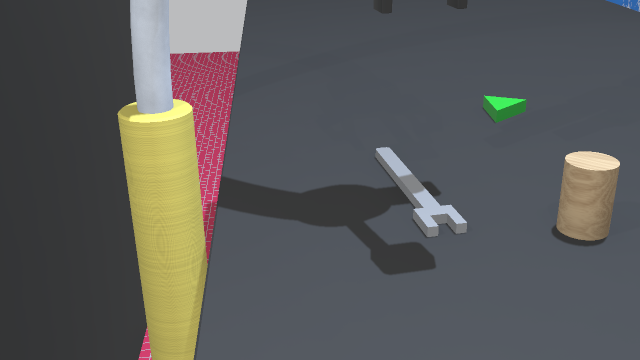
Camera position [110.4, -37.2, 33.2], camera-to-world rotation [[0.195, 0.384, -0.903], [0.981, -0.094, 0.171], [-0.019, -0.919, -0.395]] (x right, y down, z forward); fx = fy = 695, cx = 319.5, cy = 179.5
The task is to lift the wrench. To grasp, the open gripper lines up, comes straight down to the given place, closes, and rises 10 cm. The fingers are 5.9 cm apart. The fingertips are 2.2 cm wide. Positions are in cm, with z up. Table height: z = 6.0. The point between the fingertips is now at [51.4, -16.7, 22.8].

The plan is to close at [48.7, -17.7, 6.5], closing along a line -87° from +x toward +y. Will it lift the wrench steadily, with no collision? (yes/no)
yes
